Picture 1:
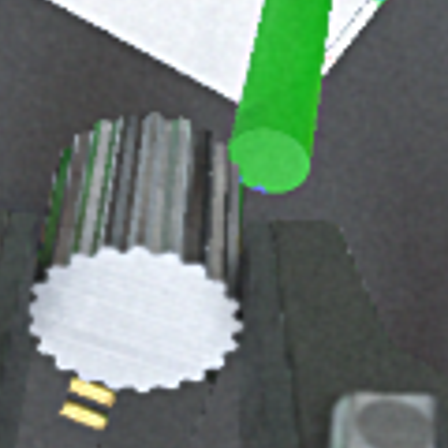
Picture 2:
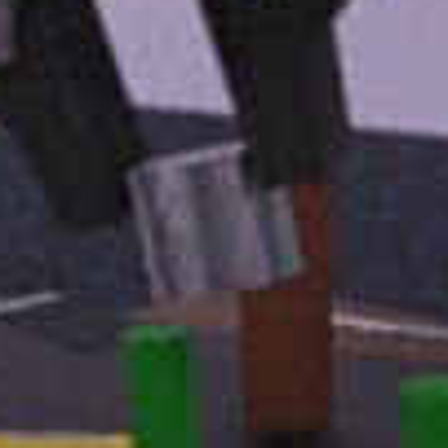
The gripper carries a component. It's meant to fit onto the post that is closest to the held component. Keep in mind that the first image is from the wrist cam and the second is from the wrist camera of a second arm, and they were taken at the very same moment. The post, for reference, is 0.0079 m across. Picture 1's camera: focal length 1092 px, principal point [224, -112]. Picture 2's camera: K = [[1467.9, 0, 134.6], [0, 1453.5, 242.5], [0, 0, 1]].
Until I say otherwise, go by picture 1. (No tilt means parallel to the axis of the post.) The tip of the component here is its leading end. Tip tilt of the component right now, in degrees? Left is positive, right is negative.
+8°
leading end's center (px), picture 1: [149, 184]
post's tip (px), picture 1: [268, 161]
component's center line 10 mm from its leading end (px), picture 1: [139, 273]
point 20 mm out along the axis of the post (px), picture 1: [234, 337]
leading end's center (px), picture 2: [227, 282]
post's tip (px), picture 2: [154, 332]
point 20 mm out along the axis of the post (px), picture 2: [139, 164]
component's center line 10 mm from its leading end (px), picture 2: [209, 196]
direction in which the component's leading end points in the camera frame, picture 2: [0.21, 0.97, 0.11]
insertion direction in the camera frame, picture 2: [0.08, 0.98, 0.18]
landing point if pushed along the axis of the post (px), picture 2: [231, 336]
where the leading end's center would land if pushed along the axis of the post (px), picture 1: [164, 136]
